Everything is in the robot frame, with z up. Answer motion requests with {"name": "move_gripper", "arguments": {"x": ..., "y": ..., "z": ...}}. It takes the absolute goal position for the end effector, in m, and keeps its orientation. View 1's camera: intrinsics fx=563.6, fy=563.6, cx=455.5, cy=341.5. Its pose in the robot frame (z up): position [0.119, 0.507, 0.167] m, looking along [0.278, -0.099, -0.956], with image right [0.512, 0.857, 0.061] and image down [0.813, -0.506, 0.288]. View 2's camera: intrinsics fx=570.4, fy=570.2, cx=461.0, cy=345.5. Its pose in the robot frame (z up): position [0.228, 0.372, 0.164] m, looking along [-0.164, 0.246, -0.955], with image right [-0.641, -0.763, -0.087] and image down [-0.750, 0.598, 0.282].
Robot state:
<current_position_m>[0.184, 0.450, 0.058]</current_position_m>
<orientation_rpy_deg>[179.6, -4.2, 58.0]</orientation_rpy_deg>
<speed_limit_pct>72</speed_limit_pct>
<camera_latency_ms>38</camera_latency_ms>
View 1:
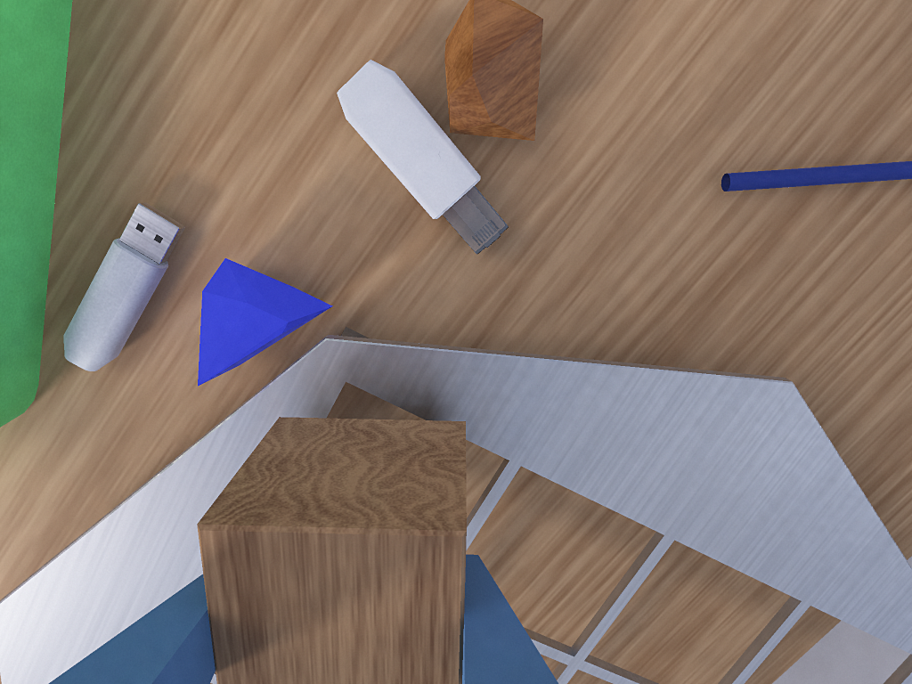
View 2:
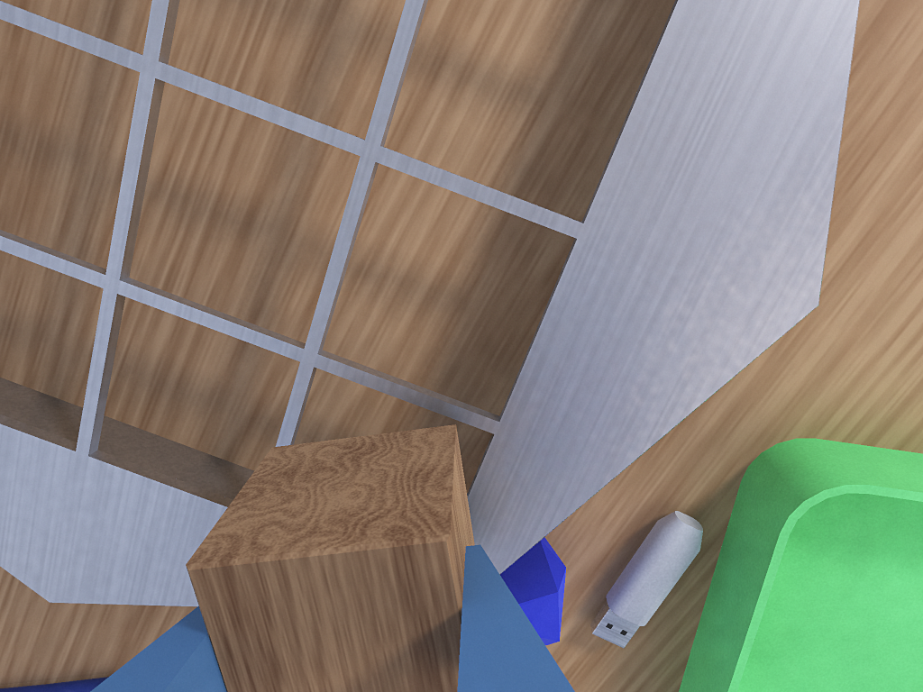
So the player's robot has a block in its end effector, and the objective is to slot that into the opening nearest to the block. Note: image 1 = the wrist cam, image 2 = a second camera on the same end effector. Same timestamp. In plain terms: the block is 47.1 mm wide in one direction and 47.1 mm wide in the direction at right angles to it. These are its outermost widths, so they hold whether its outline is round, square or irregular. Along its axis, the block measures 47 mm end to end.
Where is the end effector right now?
[0.184, 0.450, 0.058]
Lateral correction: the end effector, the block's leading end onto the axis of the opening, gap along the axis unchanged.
{"name": "move_gripper", "arguments": {"x": 0.190, "y": 0.450, "z": 0.058}}
